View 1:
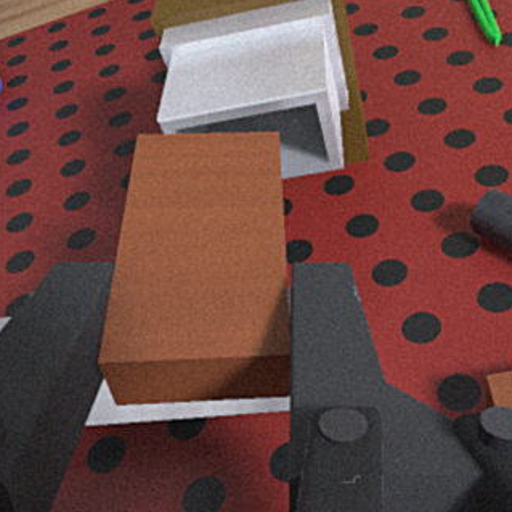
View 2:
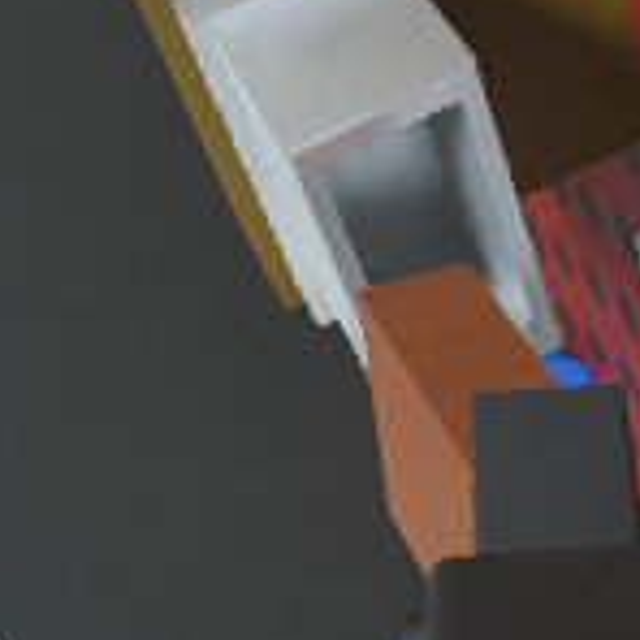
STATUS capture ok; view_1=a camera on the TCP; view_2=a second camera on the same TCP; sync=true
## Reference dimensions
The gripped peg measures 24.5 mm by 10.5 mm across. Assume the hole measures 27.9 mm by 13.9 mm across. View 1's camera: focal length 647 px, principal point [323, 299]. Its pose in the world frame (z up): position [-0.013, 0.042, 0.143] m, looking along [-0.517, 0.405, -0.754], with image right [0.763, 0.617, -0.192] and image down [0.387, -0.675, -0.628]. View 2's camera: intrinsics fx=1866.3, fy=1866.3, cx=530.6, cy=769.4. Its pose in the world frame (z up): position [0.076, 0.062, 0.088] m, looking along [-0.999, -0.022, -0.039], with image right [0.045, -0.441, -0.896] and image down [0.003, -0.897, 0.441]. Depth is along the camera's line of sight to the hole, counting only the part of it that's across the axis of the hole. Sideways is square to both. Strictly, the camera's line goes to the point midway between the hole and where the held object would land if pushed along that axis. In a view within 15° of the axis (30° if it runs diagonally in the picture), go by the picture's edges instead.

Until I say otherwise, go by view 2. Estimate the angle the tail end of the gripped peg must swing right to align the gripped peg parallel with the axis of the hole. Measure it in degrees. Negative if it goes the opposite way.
-1
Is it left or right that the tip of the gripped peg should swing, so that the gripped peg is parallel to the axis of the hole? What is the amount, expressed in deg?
1° right
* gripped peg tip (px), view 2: [427, 392]
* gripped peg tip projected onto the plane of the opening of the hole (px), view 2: [392, 333]
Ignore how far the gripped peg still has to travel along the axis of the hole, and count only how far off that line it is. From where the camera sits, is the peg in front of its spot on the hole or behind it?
behind
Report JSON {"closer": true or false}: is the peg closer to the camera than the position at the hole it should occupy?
{"closer": false}
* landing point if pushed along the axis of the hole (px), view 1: [216, 123]
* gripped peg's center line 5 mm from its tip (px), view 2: [445, 420]
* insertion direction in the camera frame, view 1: [-0.03, -0.76, 0.64]
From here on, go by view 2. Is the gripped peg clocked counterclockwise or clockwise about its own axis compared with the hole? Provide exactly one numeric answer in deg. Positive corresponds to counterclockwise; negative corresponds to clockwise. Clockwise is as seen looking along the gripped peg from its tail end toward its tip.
-13
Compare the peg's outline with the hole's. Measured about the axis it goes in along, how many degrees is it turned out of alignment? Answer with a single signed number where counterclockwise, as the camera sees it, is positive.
-13 degrees
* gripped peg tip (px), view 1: [212, 157]
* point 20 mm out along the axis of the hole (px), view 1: [249, 215]
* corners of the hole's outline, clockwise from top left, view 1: [174, 129], [315, 103], [329, 161], [198, 185]
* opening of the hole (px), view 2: [436, 258]
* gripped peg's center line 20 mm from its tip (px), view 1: [208, 235]
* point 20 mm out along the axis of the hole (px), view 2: [512, 374]
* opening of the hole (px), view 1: [253, 146]
